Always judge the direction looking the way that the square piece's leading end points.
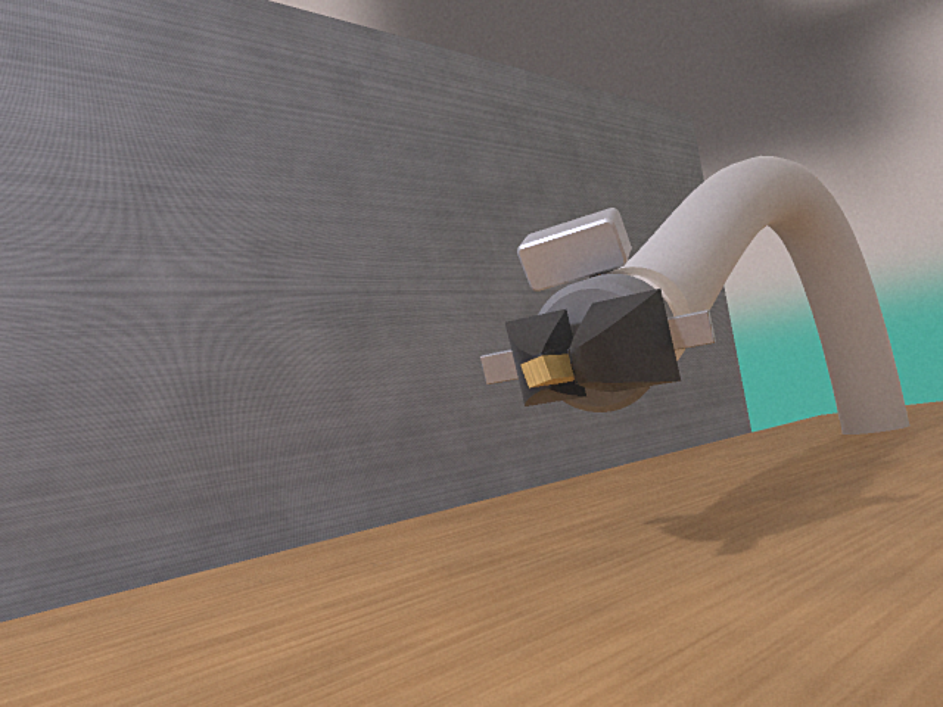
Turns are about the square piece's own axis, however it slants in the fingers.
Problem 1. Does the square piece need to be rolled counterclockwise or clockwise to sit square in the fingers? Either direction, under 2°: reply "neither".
Counterclockwise

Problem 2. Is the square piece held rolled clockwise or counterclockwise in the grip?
Clockwise
